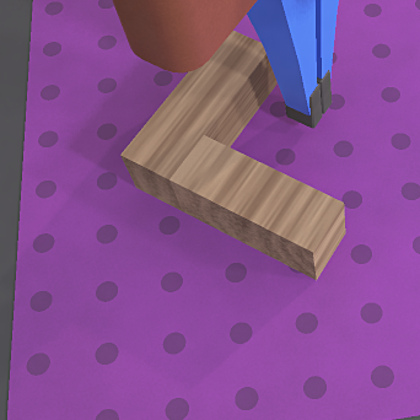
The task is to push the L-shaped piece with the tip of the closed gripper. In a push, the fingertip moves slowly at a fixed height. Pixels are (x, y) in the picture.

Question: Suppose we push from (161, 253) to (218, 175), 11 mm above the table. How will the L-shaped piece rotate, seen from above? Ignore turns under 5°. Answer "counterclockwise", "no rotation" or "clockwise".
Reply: no rotation

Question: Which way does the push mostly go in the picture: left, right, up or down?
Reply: up
